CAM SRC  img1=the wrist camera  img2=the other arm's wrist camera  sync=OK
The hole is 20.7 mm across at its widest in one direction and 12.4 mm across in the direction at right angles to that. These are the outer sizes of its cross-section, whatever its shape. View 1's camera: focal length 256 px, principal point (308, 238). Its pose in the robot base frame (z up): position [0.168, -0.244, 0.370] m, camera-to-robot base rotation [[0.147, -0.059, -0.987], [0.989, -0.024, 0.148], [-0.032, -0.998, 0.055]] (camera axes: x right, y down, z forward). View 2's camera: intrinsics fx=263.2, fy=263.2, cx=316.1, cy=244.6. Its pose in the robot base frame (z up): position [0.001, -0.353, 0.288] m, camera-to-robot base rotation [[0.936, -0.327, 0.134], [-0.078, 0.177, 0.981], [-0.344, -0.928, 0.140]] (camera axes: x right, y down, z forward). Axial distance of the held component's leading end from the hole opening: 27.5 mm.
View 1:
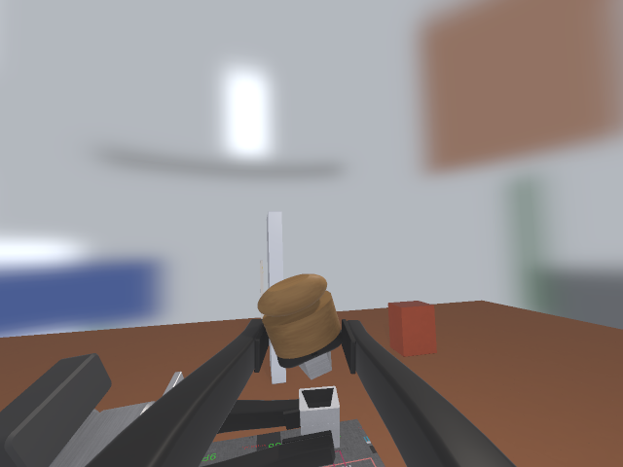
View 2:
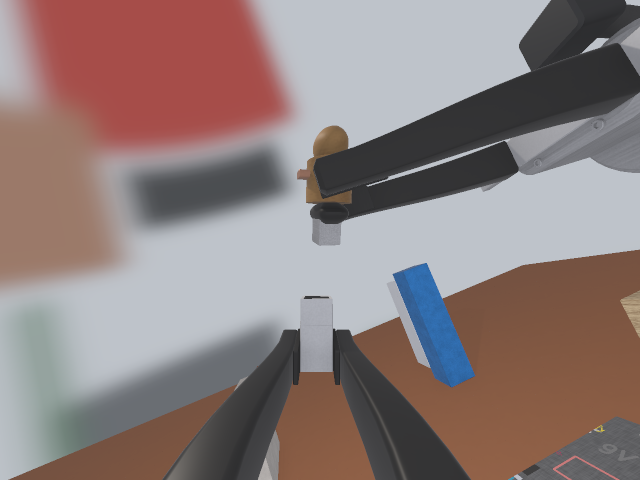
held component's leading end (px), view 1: (318, 367)
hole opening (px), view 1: (318, 397)
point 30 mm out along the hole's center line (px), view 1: (317, 357)
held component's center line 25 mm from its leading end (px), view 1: (306, 332)
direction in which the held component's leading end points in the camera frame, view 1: [0.27, 0.90, 0.33]
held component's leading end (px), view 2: (326, 243)
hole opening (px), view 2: (316, 297)
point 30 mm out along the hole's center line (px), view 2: (316, 238)
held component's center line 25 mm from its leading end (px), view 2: (328, 194)
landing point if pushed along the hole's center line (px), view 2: (326, 297)
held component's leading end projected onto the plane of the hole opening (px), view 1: (319, 405)
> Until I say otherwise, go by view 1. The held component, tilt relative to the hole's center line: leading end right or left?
right
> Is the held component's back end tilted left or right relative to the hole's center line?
left
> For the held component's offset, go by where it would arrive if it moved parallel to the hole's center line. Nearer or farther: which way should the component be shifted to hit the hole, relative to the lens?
Farther
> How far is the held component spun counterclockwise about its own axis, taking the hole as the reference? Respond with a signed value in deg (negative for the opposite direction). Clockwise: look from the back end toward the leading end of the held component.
11
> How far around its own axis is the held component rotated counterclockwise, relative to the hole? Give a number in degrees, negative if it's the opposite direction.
11
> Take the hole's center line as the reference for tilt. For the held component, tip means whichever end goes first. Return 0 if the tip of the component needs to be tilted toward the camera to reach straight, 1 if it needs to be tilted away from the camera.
0
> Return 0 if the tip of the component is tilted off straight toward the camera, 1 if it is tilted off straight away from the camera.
1
